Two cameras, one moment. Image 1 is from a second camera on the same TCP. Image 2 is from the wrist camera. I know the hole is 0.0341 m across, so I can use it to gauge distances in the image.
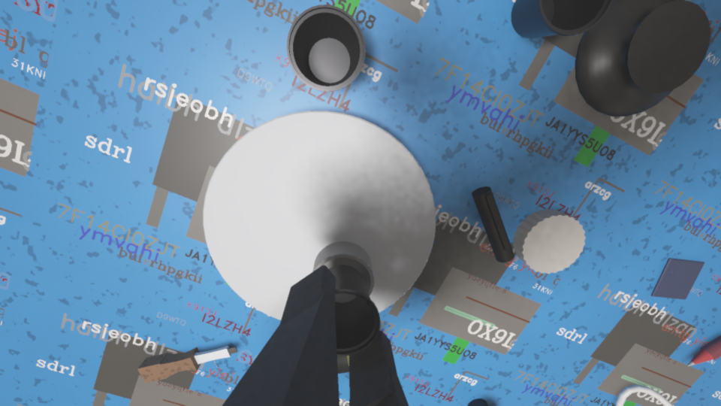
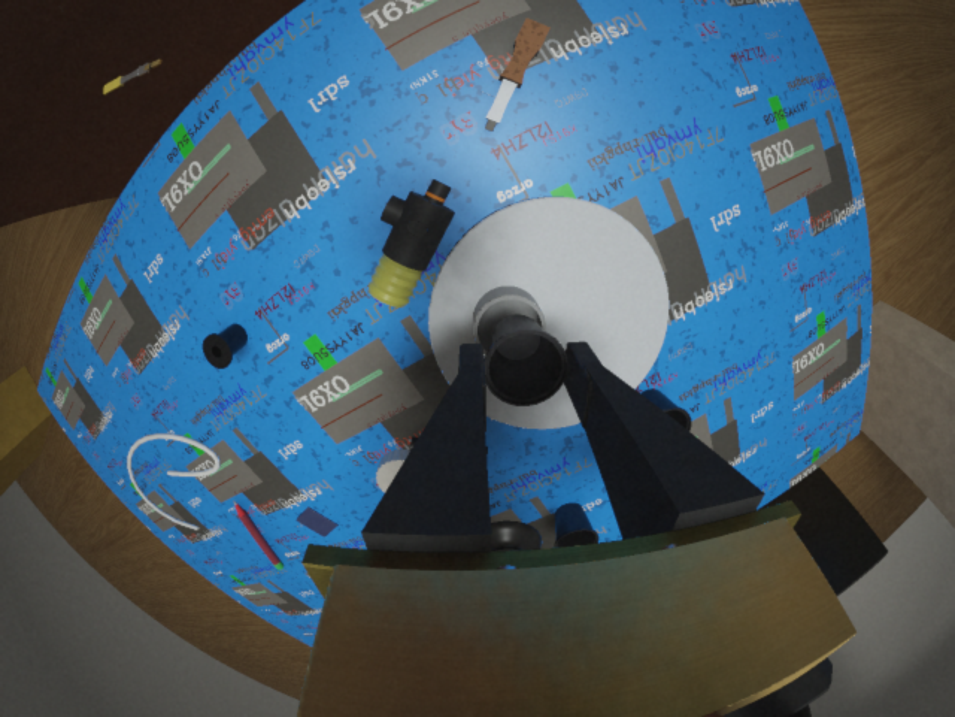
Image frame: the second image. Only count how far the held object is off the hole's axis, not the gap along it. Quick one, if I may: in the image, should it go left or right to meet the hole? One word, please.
left
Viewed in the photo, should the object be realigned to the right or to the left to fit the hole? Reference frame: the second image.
Left
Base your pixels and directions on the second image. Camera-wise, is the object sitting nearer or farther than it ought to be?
farther
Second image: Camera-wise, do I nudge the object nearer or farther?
nearer
